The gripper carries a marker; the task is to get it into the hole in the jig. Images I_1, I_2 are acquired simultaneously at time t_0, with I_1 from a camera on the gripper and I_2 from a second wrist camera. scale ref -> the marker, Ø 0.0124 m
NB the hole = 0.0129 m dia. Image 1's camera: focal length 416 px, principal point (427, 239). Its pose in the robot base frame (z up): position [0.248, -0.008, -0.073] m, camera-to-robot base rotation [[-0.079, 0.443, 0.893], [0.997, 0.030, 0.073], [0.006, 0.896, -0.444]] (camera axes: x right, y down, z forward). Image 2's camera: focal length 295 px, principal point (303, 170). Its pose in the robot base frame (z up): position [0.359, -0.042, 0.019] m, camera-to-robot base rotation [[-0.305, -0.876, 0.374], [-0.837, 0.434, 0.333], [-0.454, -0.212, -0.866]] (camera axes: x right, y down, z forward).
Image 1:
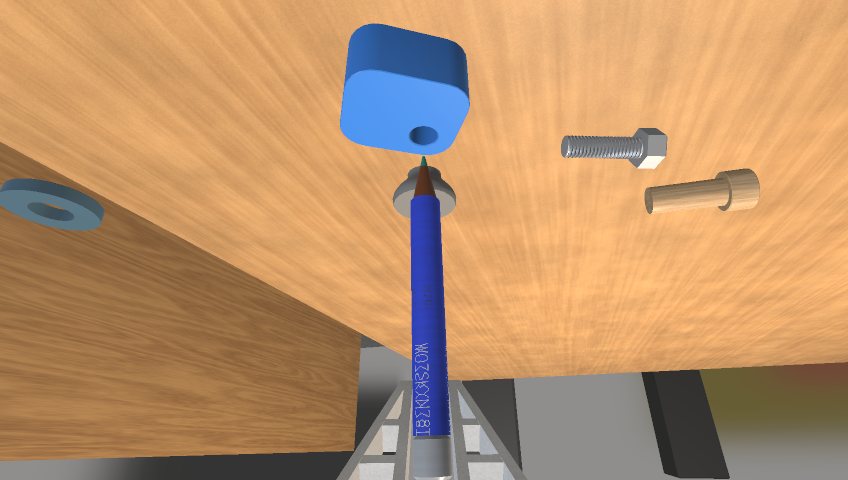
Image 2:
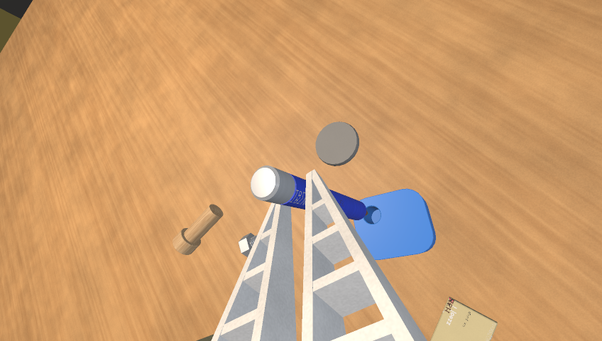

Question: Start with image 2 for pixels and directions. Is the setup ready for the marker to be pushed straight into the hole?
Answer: Yes. It's lined up and straight, so slide it straight in.
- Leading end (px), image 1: (423, 156)
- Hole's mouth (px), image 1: (423, 136)
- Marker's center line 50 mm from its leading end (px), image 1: (426, 261)
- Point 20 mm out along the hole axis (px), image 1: (423, 172)
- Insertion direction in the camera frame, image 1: [-0.01, -0.90, 0.44]
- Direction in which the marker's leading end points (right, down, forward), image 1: [-0.03, -0.90, 0.43]
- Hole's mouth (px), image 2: (371, 214)
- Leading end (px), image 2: (367, 213)
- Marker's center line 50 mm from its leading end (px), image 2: (341, 205)
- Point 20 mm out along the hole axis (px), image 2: (364, 212)
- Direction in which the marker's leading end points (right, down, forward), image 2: [0.48, 0.21, 0.85]
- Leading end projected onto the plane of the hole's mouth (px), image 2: (371, 214)
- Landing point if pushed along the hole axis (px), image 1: (423, 136)
